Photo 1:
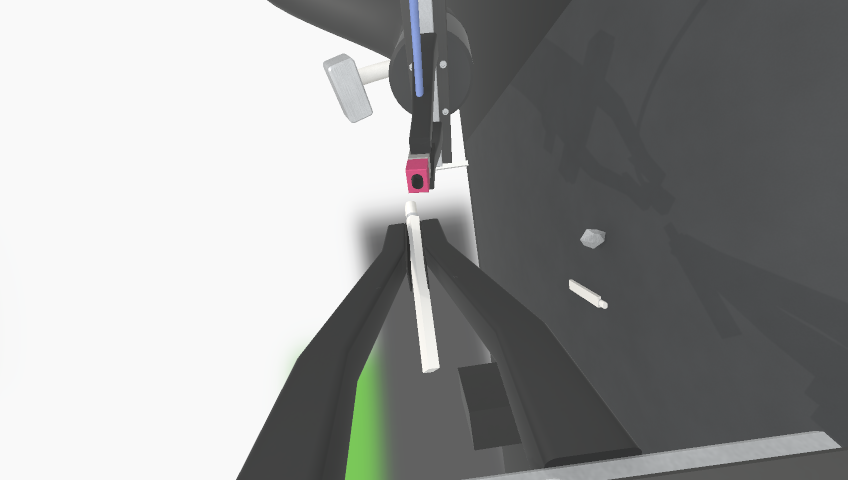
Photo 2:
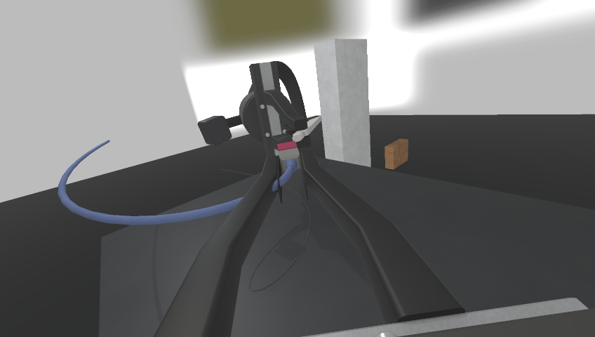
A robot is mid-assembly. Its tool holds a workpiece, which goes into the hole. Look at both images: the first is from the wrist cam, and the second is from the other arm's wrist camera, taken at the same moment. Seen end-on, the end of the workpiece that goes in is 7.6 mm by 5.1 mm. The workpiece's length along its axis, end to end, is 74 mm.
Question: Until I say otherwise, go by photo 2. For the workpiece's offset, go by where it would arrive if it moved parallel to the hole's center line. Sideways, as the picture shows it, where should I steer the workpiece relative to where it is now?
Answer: Further left
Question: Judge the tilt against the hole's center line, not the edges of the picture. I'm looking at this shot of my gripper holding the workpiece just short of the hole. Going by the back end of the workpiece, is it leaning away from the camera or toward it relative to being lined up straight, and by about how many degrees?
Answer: Away from the camera, 12°
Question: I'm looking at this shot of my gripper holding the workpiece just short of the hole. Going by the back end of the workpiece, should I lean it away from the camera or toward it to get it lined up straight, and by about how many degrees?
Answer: Toward the camera, 12°
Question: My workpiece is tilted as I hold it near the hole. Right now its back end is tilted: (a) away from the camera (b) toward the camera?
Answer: a
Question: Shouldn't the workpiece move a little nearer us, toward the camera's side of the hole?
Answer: No
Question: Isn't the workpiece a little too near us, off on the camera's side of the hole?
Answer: Yes
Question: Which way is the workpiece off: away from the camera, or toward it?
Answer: toward
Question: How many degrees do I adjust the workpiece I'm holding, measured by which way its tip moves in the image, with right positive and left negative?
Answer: 21°
